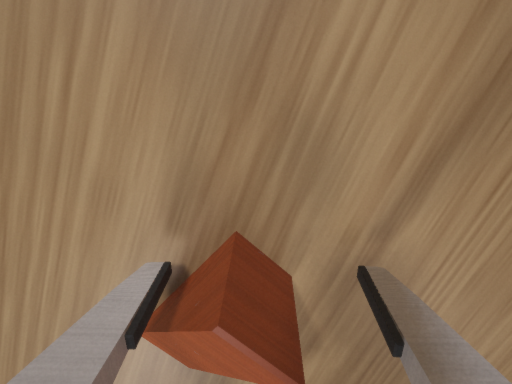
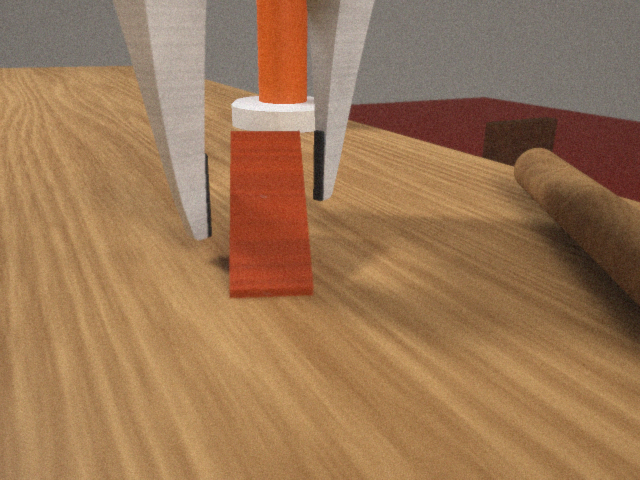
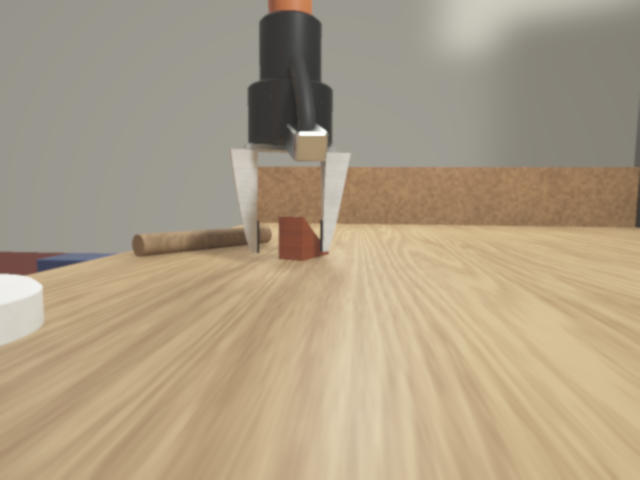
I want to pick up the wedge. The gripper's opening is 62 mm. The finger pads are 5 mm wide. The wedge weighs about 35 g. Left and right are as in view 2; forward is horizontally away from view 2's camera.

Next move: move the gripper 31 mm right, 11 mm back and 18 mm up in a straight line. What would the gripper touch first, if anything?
The wedge
